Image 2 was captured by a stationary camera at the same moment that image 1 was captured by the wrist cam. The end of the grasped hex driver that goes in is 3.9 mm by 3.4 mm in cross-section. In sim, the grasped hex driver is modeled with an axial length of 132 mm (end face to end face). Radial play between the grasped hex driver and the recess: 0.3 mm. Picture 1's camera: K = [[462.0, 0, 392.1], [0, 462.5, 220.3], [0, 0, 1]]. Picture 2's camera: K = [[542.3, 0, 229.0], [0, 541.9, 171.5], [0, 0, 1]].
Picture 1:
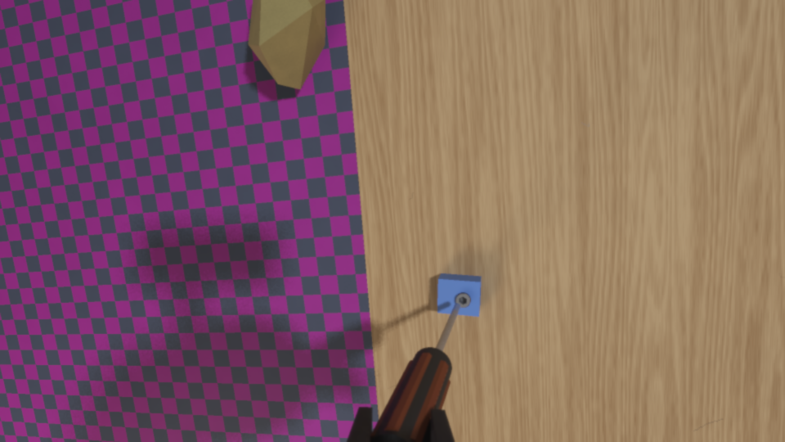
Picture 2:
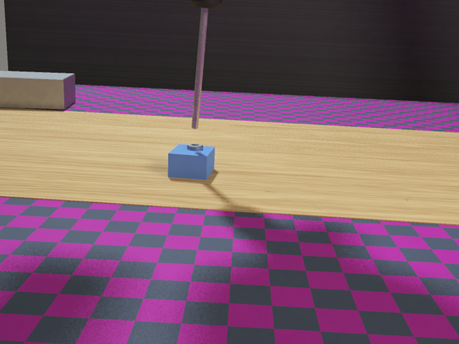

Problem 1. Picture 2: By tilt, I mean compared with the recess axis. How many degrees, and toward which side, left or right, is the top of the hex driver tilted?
3.1 degrees, right
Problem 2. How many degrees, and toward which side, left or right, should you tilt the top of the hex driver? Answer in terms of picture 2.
3.1 degrees, left
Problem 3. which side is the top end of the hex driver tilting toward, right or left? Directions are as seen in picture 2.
right
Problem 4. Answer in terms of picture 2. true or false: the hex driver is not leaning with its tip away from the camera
false
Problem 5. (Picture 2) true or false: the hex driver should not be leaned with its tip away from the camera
true
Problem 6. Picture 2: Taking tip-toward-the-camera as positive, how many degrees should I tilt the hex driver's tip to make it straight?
4.5 degrees
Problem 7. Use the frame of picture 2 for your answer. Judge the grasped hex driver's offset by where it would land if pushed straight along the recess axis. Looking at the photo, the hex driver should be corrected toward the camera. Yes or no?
No
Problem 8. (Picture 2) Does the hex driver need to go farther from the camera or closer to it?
Farther from the camera, by 2 mm.
